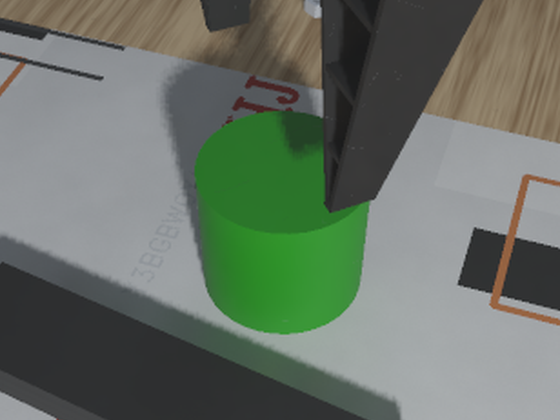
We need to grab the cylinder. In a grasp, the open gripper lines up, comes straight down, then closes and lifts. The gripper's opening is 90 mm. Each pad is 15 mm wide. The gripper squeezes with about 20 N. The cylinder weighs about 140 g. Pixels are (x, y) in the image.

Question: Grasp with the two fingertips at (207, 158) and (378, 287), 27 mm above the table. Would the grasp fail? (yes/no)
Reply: no
